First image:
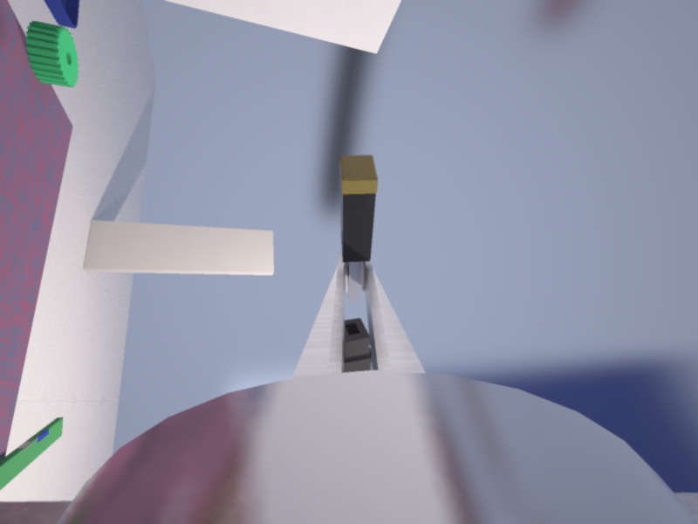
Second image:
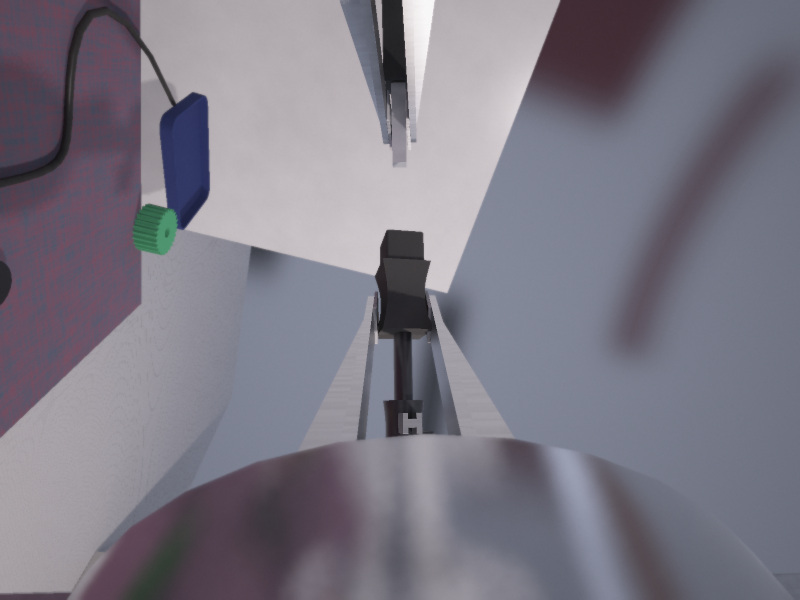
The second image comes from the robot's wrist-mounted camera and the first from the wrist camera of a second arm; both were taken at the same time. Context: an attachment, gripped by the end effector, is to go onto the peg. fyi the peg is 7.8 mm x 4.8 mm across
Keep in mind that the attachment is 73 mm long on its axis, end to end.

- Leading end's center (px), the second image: (400, 239)
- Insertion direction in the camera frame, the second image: [-0.02, -1.00, -0.09]
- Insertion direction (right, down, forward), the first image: [0.01, -0.68, -0.73]
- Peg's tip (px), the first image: (353, 294)
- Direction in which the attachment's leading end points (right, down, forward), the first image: [-0.01, -0.89, -0.45]
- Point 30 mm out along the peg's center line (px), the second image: (401, 251)
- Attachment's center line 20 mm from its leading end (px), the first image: (352, 361)
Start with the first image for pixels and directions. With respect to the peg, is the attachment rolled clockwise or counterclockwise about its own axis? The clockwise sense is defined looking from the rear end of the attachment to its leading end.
Clockwise
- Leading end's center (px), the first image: (352, 328)
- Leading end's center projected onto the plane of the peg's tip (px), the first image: (353, 294)
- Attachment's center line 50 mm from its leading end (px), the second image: (403, 383)
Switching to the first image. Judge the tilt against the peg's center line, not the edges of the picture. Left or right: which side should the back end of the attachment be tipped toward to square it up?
Left
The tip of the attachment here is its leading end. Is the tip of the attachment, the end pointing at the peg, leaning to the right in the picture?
No
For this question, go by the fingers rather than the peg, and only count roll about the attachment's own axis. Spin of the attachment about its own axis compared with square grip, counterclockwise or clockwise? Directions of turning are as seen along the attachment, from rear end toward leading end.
Clockwise
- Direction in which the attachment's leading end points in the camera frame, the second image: [-0.01, -0.96, 0.26]
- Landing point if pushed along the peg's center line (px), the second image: (399, 164)
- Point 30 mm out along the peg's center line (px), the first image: (352, 333)
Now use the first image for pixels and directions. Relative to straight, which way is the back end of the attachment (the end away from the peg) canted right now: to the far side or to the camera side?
Camera side
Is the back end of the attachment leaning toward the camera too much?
Yes
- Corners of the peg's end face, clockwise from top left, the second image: (392, 162), (406, 162), (406, 167), (392, 167)
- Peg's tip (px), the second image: (399, 165)
